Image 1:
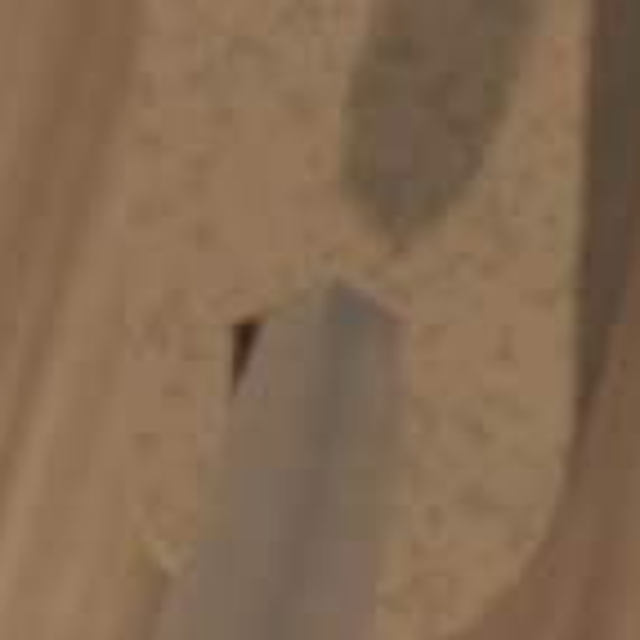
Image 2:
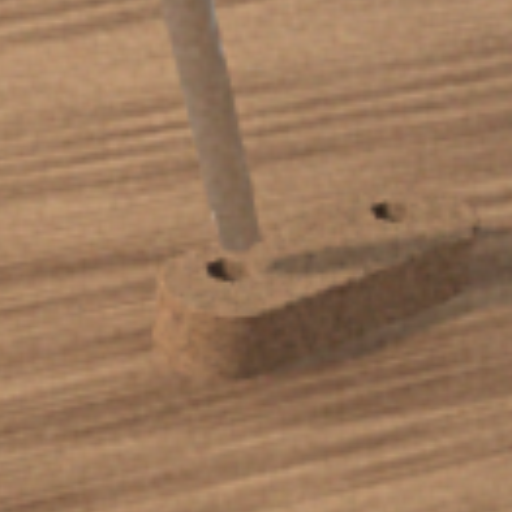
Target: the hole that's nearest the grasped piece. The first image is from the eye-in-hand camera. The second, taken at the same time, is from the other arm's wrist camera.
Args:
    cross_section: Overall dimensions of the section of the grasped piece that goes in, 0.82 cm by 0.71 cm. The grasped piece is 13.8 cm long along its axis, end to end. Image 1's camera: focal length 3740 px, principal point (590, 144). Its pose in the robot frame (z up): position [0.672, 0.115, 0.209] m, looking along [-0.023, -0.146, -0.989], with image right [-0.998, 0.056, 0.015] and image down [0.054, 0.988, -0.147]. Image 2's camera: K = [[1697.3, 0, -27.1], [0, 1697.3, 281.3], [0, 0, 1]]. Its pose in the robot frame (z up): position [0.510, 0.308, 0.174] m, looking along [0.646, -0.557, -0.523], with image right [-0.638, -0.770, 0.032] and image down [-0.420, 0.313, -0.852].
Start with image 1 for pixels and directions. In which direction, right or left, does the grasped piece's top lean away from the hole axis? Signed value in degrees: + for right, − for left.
-1

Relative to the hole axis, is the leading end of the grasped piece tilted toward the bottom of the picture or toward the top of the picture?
up

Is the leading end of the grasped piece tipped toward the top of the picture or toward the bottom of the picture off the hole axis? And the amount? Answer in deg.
up, 21°

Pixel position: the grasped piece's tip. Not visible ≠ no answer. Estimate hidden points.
(335, 354)

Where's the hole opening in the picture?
(304, 369)

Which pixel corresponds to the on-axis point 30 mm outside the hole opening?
(263, 309)

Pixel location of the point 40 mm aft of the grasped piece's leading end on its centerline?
(268, 625)

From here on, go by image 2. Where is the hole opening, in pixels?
(227, 270)

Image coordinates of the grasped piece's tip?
(240, 240)

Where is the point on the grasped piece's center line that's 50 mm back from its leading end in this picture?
(190, 17)

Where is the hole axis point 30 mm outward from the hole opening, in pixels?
(246, 123)

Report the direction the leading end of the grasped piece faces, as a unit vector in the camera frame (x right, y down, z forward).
[0.26, 0.70, 0.66]

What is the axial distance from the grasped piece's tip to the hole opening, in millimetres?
7.4 mm

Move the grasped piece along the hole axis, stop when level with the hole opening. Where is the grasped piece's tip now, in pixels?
(235, 274)

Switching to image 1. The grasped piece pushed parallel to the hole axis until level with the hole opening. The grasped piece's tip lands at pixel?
(342, 367)
